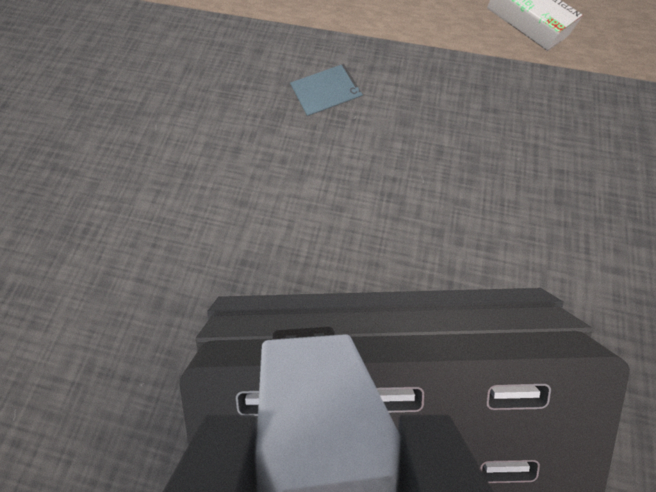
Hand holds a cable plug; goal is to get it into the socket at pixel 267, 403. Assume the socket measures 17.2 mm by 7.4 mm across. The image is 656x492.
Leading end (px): (303, 339)
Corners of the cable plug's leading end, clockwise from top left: (272, 330), (333, 325), (333, 348), (273, 353)
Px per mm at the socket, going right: 3.4
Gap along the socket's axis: 2 mm

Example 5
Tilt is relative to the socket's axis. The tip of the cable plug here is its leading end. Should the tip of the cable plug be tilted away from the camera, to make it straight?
No

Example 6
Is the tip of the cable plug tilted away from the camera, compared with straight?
Yes

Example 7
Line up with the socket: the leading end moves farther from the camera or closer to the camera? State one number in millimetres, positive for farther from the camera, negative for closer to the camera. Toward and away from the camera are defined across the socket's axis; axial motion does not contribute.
24

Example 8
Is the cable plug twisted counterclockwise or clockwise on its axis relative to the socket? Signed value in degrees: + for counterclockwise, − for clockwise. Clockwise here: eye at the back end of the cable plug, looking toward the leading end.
-2

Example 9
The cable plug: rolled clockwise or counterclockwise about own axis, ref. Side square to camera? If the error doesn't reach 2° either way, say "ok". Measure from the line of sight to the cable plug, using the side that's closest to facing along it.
Clockwise

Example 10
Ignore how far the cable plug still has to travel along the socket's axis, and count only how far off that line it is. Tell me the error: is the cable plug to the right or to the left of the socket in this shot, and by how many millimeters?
To the right, 7 millimeters

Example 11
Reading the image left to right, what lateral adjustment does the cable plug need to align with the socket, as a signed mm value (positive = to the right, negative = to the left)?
-7 mm

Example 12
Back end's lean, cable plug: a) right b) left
a

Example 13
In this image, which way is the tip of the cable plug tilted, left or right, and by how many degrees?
Left, 8 degrees
